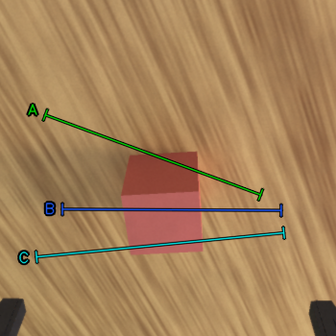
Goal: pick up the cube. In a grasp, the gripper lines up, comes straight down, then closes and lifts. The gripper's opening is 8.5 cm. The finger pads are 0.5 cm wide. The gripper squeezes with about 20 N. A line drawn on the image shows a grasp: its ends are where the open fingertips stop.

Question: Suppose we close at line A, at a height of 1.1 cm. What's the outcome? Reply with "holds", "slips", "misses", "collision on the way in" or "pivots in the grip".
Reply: slips
